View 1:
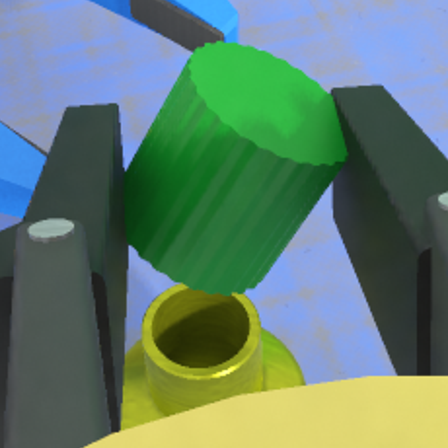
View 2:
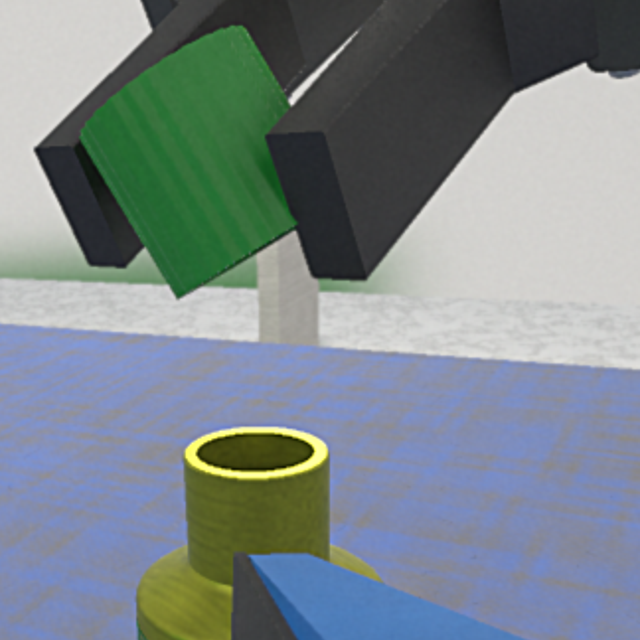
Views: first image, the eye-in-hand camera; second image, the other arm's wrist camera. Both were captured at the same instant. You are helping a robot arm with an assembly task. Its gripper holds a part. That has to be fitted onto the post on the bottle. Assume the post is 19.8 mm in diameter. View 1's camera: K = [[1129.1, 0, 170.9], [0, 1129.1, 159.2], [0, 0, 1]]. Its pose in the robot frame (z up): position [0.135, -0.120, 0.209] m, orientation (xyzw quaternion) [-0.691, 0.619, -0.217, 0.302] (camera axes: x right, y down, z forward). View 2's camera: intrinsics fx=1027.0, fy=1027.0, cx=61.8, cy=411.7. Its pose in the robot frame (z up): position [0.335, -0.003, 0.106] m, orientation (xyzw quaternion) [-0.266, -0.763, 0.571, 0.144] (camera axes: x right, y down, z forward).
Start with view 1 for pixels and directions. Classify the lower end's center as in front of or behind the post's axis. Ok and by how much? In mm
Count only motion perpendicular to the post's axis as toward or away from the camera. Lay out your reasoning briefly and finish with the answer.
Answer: View 1: lower end at [191, 230], post at [200, 326]
View 2: lower end at [259, 249], post at [255, 451]
Let g be the gap along the axis, d the offset away from view 1's camera, and s the offset to the right in view 1
s ≈ 0.0 mm
In view 1 it looks 13.9 mm out along the axis: 0.58 g + 0.82 d = 13.9
In view 2 it looks 26.3 mm out along the axis: 0.94 g - 0.29 d + 0.2 s = 26.3
Solving: g = 27.3 mm, d = -2.3 mm
So: in front, 2.3 mm
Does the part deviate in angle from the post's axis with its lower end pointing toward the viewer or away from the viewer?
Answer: toward
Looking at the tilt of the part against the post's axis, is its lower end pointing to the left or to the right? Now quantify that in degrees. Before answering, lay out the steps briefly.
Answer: Lower end at [191, 230]
20 mm back along its center line: [255, 128]
If it were straight, that would be at [182, 133]
The difference has a component of 74.4 px to the right
At about 7.47 px/mm, that's 74.4 / 7.47 = 10.0 mm
Its back end leans asin(10.0 / 20) = 30° that way, so its lower end points to the left
So: left, 30°
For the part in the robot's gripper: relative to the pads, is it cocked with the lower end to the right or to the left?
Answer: left
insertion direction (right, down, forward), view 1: [0.07, 0.69, 0.72]
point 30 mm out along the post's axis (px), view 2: [248, 232]
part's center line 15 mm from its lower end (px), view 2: [200, 151]
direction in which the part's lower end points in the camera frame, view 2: [0.52, 0.86, 0.01]
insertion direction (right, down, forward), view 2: [0.08, 0.95, 0.31]
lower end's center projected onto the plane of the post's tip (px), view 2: [264, 446]
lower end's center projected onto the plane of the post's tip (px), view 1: [201, 338]
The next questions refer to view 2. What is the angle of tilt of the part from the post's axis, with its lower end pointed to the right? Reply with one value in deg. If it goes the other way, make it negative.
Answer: 29
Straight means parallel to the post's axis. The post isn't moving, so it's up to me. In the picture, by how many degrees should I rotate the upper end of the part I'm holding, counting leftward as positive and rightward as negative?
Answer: -29°
